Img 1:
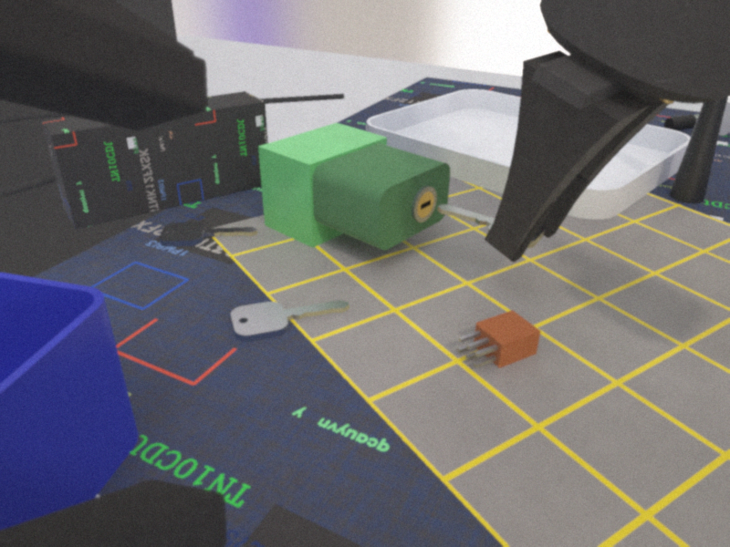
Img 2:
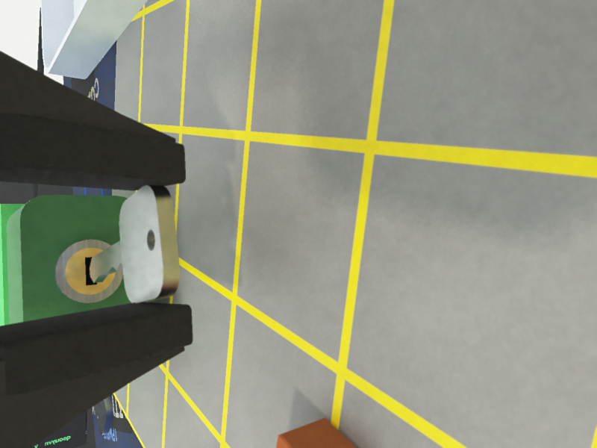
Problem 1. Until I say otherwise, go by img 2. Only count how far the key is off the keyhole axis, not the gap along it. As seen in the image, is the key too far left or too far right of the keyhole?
Too far left

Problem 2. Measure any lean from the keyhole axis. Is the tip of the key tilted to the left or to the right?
The tip is tilted to the left.

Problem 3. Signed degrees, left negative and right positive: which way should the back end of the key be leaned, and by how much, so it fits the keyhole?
-2°

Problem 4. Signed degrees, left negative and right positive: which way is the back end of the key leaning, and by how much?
+2°

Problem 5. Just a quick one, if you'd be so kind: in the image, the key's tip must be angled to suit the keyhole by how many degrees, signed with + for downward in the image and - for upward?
-9°

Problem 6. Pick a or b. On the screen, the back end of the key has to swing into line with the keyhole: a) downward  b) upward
a

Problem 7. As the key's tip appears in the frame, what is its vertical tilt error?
Tip tilted down
